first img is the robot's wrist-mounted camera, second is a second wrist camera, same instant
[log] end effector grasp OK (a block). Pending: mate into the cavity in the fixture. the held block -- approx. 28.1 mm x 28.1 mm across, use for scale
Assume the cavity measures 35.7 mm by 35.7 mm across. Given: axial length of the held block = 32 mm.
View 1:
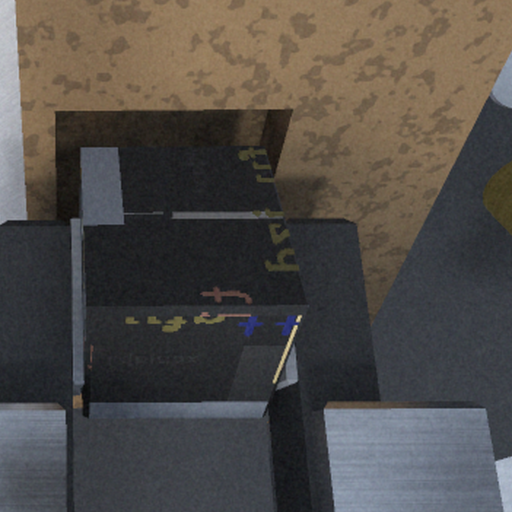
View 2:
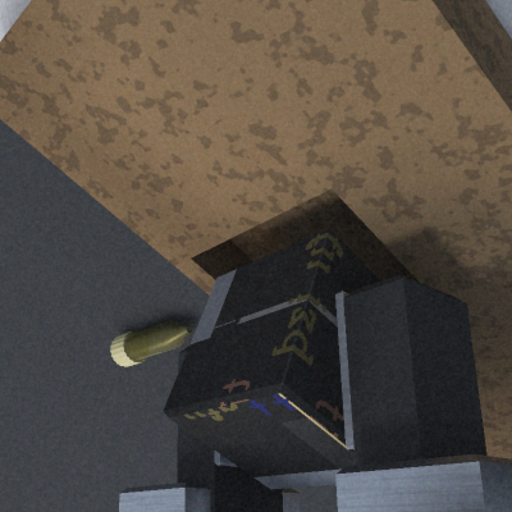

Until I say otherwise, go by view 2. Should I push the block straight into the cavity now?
Yes. It's lined up and straight, so slide it straight in.

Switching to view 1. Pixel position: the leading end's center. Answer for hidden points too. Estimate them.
(163, 206)

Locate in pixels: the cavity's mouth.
(162, 194)

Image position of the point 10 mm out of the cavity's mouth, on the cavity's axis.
(168, 239)

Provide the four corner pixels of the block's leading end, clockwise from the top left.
(86, 147), (255, 146), (228, 256), (83, 257)

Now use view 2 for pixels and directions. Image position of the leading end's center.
(318, 297)

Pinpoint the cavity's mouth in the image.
(316, 287)

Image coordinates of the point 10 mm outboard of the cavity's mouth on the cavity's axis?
(303, 329)

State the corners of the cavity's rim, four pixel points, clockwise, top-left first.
(190, 258), (331, 188), (454, 318), (305, 357)

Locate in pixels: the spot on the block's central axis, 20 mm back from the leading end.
(292, 386)

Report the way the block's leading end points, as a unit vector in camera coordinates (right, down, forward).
[0.31, -0.79, 0.53]

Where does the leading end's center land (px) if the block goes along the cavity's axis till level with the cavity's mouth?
(320, 291)

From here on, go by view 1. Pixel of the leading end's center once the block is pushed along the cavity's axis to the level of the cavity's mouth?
(162, 199)

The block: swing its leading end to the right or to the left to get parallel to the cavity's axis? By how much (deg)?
0°
